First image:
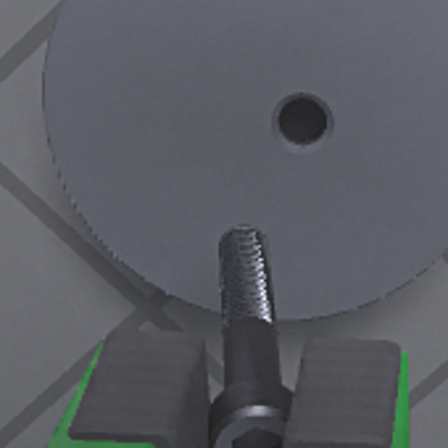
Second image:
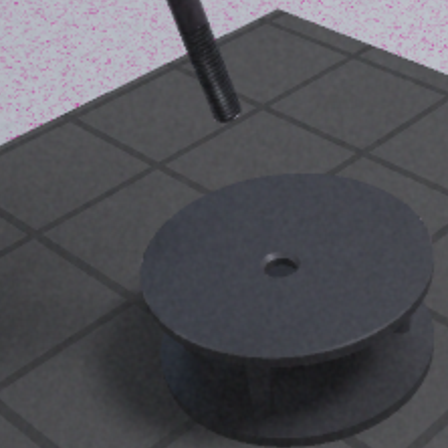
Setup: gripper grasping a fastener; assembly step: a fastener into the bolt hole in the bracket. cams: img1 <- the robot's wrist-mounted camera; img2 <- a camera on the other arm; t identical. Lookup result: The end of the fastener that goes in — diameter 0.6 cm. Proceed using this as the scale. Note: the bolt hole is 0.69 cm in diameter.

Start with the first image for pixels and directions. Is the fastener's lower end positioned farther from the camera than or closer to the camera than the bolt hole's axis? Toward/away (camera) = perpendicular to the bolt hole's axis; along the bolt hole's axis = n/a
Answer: farther
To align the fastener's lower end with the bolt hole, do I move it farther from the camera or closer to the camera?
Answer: closer
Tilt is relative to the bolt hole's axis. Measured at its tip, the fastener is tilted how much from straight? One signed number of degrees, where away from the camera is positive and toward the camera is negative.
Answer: -10°
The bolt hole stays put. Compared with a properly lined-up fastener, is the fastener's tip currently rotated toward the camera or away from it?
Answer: The tip is rotated 10° toward the camera.
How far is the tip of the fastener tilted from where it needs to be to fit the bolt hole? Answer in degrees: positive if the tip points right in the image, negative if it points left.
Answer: -4°
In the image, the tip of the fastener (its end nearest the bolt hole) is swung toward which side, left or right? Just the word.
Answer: left
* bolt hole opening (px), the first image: [302, 123]
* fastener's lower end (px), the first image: [243, 245]
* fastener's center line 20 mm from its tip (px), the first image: [250, 337]
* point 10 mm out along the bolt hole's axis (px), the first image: [302, 142]
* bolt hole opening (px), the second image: [279, 264]
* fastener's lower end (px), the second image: [228, 114]
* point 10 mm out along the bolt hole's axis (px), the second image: [274, 227]
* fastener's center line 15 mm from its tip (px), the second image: [202, 48]
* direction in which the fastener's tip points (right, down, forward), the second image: [0.19, 0.65, 0.73]
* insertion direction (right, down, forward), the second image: [0.02, 0.73, 0.69]
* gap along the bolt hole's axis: 33 mm
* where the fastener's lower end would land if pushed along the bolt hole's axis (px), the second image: [249, 247]
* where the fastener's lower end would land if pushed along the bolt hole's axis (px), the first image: [252, 168]
